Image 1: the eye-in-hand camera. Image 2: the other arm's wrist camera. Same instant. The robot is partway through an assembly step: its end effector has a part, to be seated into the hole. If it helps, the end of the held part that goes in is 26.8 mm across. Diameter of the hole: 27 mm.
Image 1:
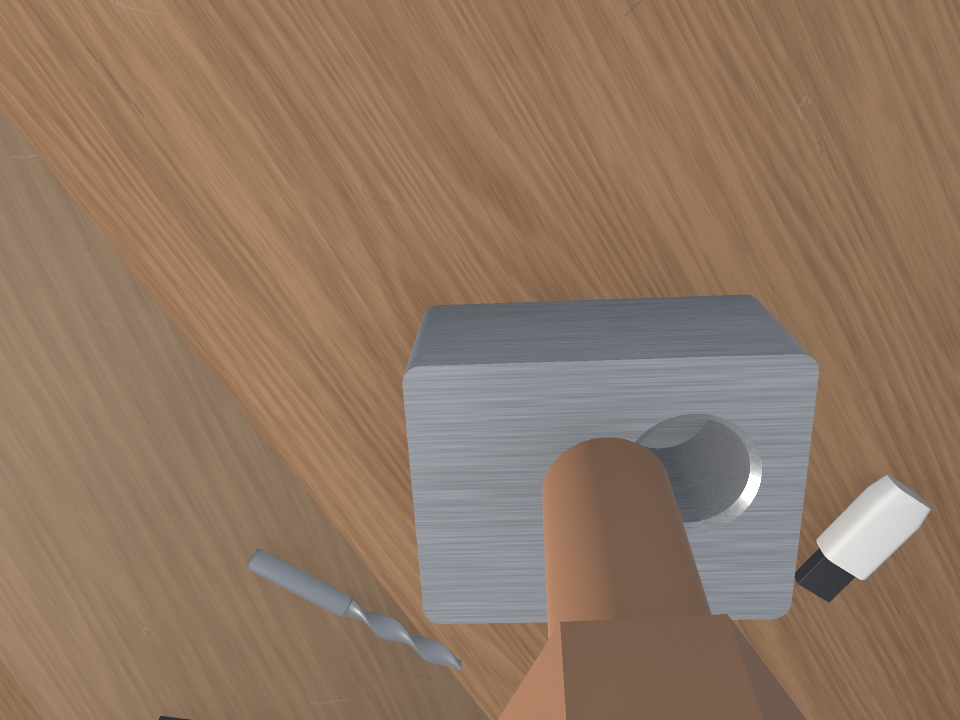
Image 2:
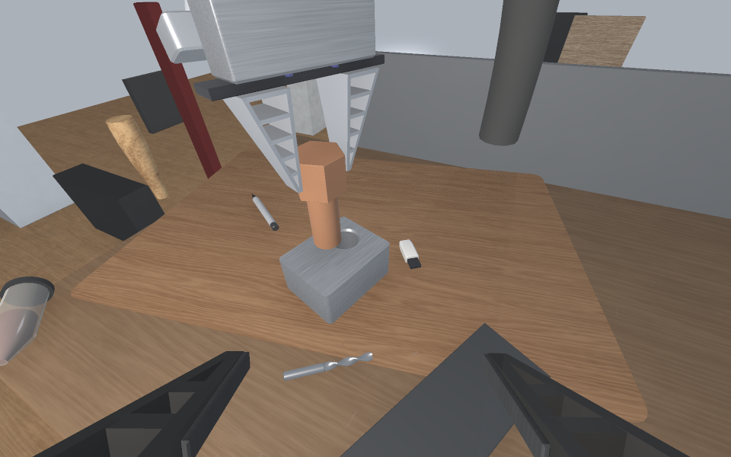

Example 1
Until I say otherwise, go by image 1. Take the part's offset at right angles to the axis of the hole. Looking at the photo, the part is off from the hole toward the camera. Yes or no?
Yes
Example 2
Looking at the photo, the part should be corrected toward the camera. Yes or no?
No
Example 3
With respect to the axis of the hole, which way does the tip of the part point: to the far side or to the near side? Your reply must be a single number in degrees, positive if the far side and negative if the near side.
-1
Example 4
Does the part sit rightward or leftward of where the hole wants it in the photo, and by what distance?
Leftward, 18.5 mm
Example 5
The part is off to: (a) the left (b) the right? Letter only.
a
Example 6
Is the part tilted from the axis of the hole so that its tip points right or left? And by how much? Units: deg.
1° right
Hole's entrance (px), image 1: (691,476)
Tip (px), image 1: (605,493)
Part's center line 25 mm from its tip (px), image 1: (619,569)
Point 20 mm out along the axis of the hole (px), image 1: (712,527)
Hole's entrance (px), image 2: (345,238)
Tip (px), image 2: (327,239)
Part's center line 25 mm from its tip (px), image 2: (325,219)
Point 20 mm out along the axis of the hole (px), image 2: (343,223)
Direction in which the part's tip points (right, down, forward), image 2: [0.01, 0.74, 0.67]
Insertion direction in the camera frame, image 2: [0.02, 0.76, 0.65]
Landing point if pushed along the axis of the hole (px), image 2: (328,247)
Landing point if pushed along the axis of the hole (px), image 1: (600,467)
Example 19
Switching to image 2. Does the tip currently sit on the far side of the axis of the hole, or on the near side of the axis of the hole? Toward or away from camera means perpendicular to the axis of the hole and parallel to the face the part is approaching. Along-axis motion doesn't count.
Near side
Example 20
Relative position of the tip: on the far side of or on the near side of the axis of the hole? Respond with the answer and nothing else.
Near side
